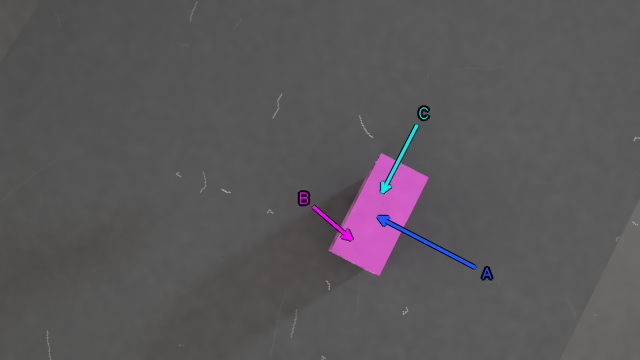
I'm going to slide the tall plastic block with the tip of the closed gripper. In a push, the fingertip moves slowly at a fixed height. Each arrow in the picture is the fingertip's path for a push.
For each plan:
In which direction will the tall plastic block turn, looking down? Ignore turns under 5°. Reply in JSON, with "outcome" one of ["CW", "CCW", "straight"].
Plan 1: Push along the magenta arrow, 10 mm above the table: {"outcome": "CCW"}
